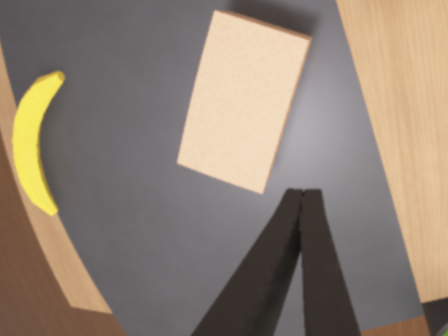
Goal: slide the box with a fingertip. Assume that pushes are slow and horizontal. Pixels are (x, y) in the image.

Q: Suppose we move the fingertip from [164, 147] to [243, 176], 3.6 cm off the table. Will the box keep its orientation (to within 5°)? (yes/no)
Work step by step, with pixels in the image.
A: In the image, it goes mostly right.
The center of mass is at [243, 100]. Projected to the push's height, it's at [239, 104].
The push's line passes below the center of mass.
Pushing right, below the center of mass, turns it counterclockwise.
Answer: no
